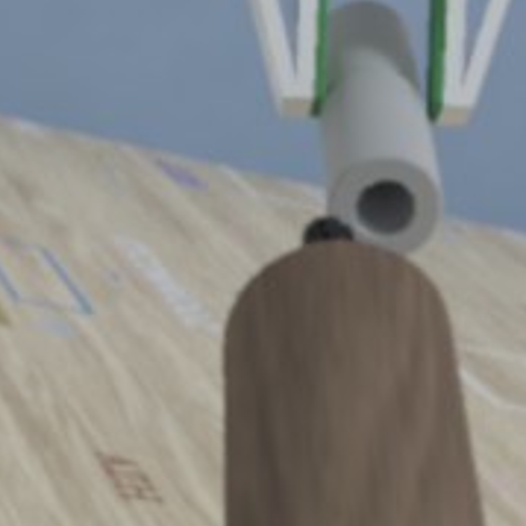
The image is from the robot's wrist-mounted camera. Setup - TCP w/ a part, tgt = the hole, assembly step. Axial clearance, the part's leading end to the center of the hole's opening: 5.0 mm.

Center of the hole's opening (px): (385, 209)
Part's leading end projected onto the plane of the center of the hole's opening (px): (325, 218)
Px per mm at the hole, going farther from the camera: 8.3
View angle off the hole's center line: 26°
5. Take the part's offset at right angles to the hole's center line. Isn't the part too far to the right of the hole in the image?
No
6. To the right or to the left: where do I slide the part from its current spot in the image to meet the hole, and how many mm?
To the right, 6.6 mm
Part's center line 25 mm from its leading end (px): (338, 354)
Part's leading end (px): (327, 238)
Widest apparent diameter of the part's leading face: 53 px
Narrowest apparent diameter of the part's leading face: 48 px
